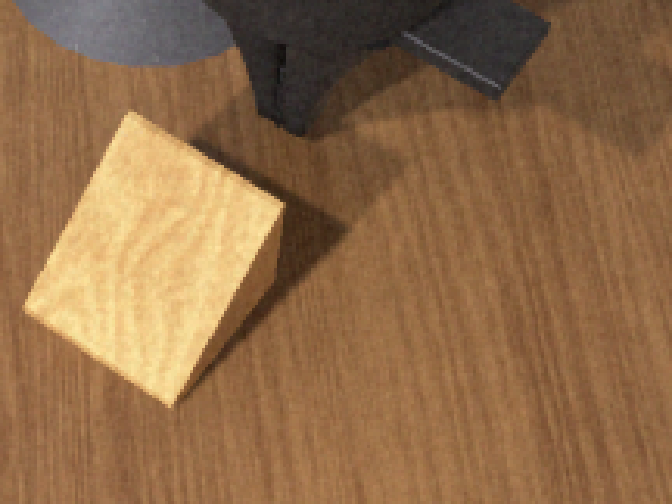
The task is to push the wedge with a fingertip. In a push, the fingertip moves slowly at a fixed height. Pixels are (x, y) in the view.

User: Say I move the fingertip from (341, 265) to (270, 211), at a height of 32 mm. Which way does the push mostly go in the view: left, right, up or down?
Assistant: left

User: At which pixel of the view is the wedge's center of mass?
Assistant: (165, 252)

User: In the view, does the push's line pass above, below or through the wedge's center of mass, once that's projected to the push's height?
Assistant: Above it

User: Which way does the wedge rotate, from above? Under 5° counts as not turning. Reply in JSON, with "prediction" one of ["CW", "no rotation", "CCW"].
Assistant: {"prediction": "CCW"}
